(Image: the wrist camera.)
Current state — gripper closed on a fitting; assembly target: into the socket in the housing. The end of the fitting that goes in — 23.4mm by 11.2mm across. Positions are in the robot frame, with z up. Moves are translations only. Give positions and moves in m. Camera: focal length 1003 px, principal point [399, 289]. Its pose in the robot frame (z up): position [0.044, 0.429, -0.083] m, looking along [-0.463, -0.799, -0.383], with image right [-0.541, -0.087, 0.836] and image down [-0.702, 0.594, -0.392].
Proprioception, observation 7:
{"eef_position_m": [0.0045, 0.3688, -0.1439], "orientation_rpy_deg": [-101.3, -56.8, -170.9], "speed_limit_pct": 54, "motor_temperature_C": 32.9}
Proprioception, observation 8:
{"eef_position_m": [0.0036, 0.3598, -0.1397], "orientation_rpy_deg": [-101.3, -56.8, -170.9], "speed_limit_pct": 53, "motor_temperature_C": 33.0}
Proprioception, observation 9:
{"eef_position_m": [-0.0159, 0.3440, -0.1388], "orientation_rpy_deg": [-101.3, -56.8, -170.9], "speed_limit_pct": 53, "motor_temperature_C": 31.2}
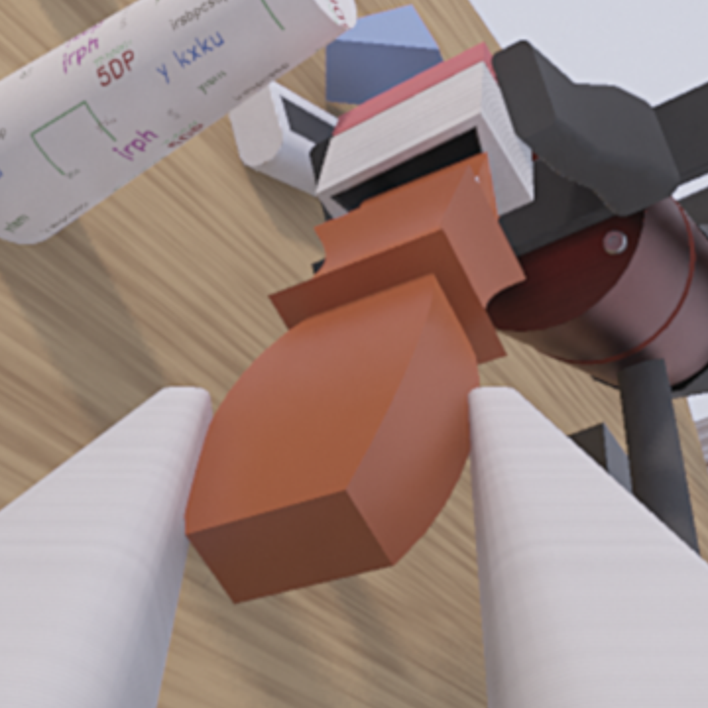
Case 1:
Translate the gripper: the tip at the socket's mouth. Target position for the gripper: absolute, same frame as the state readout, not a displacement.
[-0.0141, 0.3424, -0.1411]
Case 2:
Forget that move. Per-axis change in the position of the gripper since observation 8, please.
[-0.0195, -0.0158, 0.0009]
